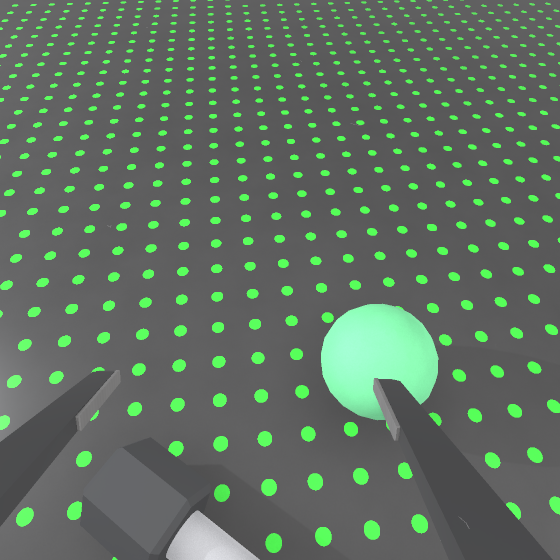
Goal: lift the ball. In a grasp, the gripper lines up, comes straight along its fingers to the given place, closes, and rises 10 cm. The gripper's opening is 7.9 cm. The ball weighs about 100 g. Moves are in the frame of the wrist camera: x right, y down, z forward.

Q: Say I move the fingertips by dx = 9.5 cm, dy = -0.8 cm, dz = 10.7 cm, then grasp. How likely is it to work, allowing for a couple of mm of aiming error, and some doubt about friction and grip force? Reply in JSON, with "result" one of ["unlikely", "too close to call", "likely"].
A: {"result": "unlikely"}

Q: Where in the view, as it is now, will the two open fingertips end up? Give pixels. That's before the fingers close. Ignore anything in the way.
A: (357, 317) and (493, 321)

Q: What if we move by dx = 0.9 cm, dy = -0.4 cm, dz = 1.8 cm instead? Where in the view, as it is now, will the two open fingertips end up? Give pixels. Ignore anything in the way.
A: (165, 351) and (386, 358)

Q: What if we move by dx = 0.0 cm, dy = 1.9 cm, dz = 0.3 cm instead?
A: (124, 432) and (370, 440)

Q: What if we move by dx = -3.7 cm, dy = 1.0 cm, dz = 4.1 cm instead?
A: (70, 377) and (261, 383)

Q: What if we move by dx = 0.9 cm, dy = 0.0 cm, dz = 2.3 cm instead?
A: (168, 361) and (382, 367)

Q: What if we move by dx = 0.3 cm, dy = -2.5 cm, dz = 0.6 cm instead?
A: (137, 295) and (378, 302)

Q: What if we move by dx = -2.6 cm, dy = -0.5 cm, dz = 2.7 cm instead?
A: (81, 346) and (289, 353)

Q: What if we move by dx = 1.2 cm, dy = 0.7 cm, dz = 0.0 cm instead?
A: (158, 397) and (410, 405)

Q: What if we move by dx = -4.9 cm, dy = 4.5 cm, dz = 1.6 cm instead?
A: (1, 492) and (224, 499)
